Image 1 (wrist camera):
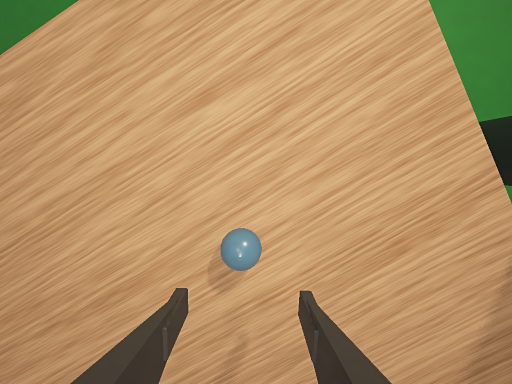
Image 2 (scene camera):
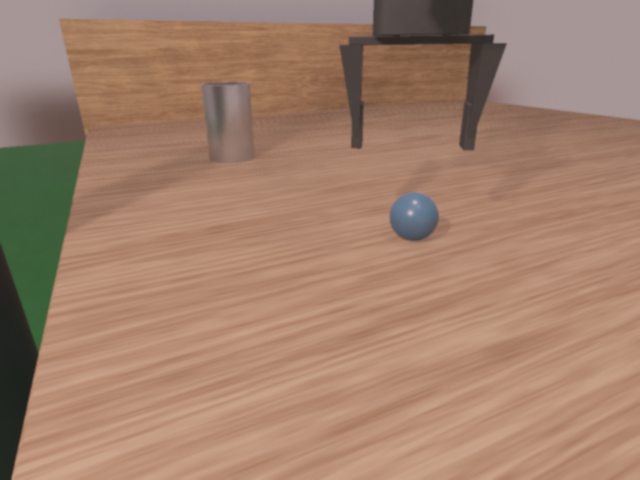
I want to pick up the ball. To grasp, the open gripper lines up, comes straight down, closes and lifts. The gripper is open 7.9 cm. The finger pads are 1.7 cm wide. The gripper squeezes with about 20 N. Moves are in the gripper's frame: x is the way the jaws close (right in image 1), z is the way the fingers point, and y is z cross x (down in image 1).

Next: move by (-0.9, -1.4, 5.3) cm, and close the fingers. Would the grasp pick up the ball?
Yes

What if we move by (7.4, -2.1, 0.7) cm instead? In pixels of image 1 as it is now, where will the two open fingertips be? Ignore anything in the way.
(292, 270) and (397, 272)

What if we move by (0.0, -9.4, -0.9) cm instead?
(181, 168) and (311, 172)

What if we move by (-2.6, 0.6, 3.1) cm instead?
(169, 282) and (260, 284)

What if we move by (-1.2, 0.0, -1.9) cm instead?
(159, 321) and (287, 324)
